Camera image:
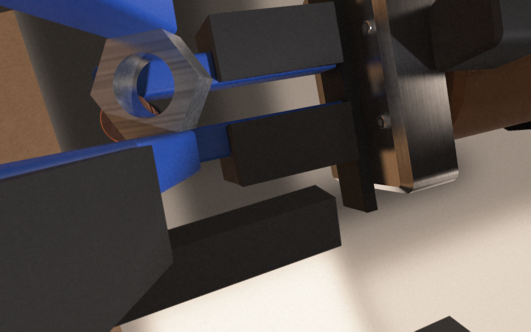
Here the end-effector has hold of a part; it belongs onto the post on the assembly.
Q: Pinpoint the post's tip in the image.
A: (126, 118)
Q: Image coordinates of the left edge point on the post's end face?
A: (101, 118)
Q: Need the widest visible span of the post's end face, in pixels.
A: 51 px
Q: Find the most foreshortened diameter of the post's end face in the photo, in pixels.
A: 48 px
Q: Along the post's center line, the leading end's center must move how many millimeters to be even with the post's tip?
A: Hard to tell when looking along the axis: roughly 1 to 15 mm. A look from the side would help.
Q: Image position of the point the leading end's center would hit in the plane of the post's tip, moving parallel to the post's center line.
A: (164, 90)
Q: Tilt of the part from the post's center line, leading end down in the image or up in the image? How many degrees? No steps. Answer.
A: up, 4.6°
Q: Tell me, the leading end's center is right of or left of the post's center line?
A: right
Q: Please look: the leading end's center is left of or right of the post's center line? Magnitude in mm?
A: right, 11.3 mm
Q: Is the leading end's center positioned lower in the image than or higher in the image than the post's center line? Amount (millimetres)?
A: higher, 8.6 mm
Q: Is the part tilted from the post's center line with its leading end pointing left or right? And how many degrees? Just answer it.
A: right, 19.4°
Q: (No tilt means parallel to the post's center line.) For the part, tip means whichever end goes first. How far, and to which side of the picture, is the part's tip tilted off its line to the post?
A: 19.4° to the right
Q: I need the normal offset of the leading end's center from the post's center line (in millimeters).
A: 14.2 mm
